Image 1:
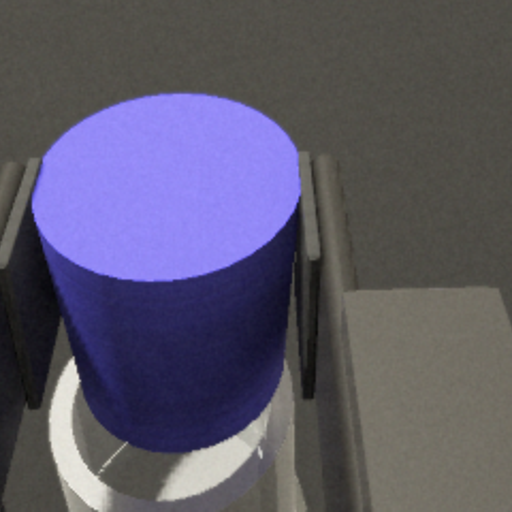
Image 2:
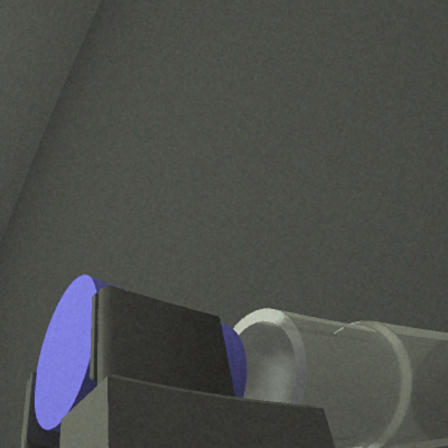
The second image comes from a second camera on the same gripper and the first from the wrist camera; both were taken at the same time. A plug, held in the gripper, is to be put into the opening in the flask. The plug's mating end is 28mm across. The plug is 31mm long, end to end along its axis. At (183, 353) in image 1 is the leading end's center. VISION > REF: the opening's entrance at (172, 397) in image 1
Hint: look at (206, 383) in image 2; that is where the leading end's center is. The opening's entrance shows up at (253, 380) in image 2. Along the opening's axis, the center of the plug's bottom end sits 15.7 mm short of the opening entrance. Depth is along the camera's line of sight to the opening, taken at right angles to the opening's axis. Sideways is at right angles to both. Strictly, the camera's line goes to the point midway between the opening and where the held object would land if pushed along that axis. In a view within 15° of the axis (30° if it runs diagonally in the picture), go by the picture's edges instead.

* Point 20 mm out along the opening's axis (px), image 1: (159, 305)
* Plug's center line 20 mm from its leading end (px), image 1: (174, 243)
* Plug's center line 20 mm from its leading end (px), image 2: (116, 365)
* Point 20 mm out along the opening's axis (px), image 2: (177, 369)
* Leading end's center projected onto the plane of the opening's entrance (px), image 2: (266, 390)
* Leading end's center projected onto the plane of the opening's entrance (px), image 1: (192, 425)

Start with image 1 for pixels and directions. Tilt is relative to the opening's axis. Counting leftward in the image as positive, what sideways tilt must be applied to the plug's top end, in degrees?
2°

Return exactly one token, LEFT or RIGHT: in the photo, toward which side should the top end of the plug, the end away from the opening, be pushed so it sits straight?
LEFT

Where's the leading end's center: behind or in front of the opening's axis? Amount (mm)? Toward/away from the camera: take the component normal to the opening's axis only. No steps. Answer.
5 mm in front

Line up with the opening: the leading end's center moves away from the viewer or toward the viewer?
Away

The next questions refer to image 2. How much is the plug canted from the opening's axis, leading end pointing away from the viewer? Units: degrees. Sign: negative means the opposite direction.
+1
